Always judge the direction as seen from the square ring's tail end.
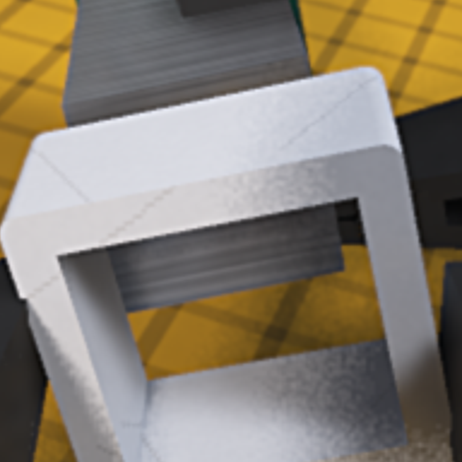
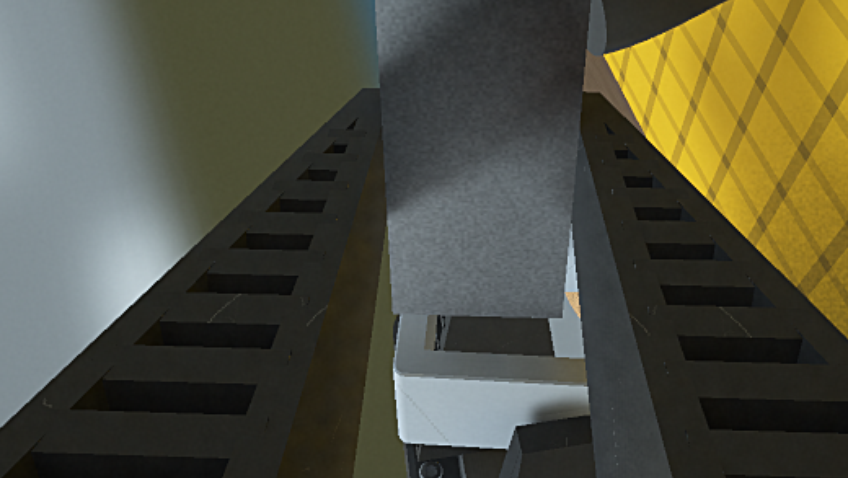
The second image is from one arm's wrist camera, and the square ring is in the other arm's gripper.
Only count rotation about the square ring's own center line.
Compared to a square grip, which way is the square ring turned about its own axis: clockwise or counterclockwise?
counterclockwise
